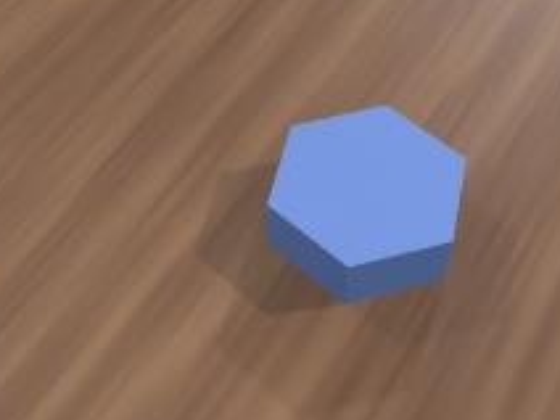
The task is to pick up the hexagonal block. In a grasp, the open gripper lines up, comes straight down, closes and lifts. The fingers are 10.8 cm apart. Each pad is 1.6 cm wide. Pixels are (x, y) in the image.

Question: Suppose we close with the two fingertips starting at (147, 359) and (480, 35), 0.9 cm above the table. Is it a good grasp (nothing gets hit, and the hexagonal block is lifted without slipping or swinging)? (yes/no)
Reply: yes
